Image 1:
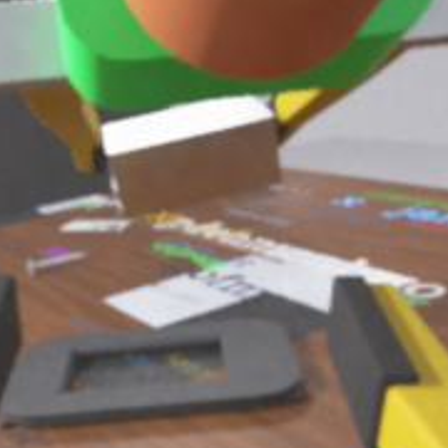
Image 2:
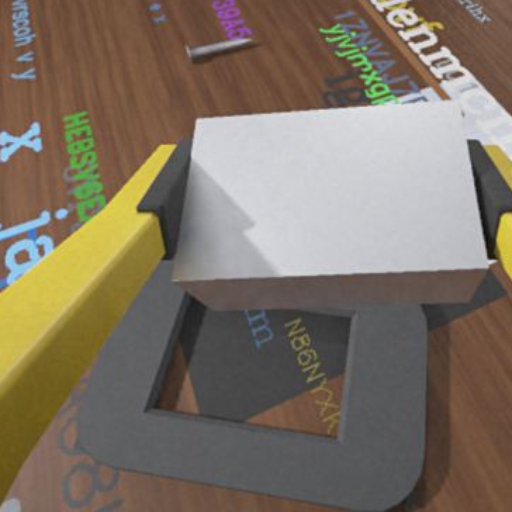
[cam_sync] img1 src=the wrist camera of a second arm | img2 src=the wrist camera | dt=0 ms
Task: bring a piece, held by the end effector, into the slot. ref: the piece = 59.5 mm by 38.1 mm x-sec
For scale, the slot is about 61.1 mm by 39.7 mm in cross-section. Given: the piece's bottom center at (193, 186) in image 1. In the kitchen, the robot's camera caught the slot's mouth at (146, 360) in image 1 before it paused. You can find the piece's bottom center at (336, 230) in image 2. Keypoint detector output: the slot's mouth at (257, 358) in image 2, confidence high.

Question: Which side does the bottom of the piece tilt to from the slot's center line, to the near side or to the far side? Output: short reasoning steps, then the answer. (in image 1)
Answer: If it were straight, the piece would be seen about 79° from end-on
It's seen about 70° from end-on
Its top leans 79 - 70 = 9° to the near side, so its bottom points to the far side
=> Far side
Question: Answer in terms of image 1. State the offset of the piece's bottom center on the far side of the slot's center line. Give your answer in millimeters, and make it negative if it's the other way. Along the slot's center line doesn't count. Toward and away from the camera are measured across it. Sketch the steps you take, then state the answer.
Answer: Image 1: bottom at (193, 186), slot at (146, 360)
Image 2: bottom at (336, 230), slot at (257, 358)
Let g be the gap along the axis, d the offset away from image 1's camera, and s the offset to the right in image 1
s ≈ 25.5 mm
In image 1 it looks 64.8 mm out along the axis: 0.91 g + 0.41 d - 0.02 s = 64.8
In image 2 it looks 17.9 mm out along the axis: 0.3 g + 0.78 d - 0.55 s = 17.9
Solving: g = 64.5 mm, d = 16.1 mm
=> 16.1
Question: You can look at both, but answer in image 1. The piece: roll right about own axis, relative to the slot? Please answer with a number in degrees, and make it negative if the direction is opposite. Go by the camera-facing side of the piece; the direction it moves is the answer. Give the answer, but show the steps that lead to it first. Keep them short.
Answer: Across its bottom, its midline runs from (118, 204) to (267, 168)
Matched to the slot, that would run from (118, 200) to (270, 172)
So it's rolled about 8° right
=> 8
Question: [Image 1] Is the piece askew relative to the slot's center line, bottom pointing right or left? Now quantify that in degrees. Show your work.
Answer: Bottom at (193, 186)
20 mm back along its center line: (184, 135)
If it were straight, that would be at (188, 133)
The difference has a component of 4.8 px left
At about 2.68 px/mm, that's 4.8 / 2.68 = 1.8 mm
Its top leans asin(1.8 / 20) = 5° that way, so its bottom points right
=> 5 degrees right
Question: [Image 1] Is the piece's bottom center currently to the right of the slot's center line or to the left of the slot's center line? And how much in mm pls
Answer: 25.5 mm right
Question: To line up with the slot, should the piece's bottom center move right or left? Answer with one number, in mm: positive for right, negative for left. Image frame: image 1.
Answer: -25.5
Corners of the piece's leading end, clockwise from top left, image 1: (113, 188), (255, 155), (282, 183), (123, 221)
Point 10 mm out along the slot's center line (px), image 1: (144, 337)
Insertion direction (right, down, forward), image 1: [0.10, 0.92, 0.38]
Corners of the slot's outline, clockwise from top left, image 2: (189, 292), (351, 315), (337, 438), (151, 407)
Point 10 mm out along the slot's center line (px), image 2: (253, 350)
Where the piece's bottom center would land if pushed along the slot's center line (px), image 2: (335, 319)
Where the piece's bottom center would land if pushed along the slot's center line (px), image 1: (207, 338)
